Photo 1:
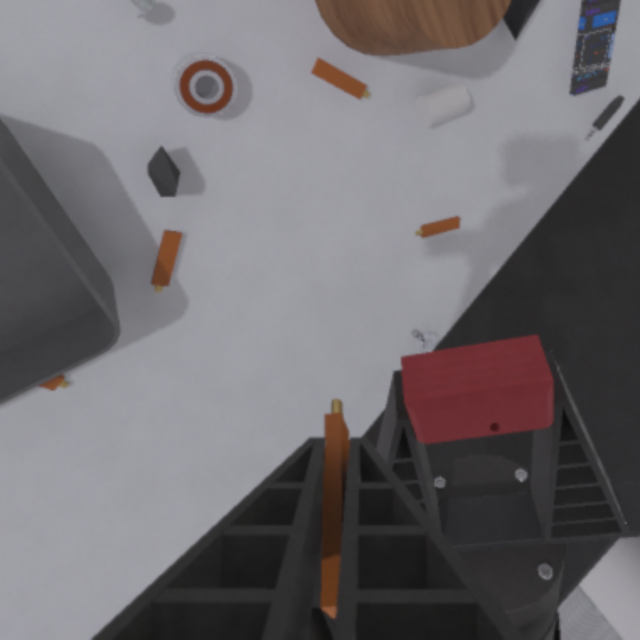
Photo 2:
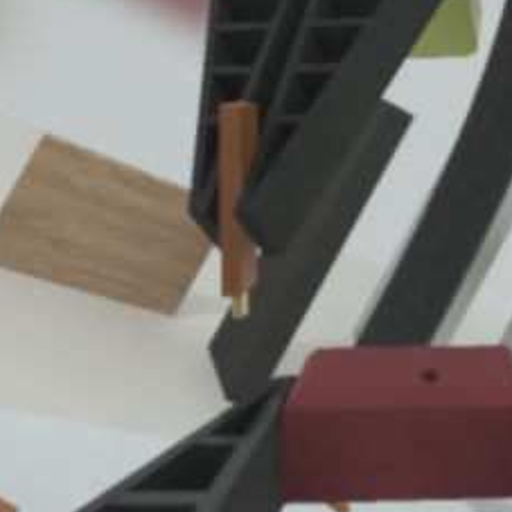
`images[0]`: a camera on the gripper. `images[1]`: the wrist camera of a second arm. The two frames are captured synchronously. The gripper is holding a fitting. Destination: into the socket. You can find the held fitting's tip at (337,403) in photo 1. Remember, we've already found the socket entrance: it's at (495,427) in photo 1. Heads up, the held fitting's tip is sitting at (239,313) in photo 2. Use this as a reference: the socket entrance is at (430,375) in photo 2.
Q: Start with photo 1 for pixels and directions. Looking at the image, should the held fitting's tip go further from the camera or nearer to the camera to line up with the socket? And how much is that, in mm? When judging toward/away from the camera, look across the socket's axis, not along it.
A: 21.6 mm further
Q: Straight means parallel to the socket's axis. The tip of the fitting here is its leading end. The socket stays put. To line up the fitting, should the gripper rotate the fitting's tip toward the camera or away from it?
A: Rotate the tip 2.7° away from the camera.
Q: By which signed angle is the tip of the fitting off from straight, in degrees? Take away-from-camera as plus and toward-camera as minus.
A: -2.7°
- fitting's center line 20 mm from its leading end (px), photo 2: (239,210)
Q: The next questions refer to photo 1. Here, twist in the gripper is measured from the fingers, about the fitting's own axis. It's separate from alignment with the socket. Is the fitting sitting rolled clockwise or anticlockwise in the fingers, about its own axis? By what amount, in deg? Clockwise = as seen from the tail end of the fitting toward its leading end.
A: Hard to tell from this view: probably between 14.0° clockwise and 26.0° anticlockwise. A closer look or another angle would help.
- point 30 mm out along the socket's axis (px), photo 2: (430,183)
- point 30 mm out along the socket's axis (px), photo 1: (525,557)
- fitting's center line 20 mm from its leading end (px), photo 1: (337,492)
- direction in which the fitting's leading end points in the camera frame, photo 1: [-0.04, -0.68, 0.73]
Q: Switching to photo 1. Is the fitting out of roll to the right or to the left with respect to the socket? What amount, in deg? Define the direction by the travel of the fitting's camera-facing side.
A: Hard to tell from this view: somewhere between 26.0° left and 14.0° right. A closer look or another angle would help.
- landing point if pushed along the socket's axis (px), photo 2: (239,324)
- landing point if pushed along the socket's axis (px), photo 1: (337,395)
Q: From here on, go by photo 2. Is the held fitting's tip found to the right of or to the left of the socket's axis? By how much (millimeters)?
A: 32.0 mm left
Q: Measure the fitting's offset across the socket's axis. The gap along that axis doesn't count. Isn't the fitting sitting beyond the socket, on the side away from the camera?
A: Yes
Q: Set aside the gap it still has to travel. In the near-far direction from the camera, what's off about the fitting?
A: It's too far from the camera.
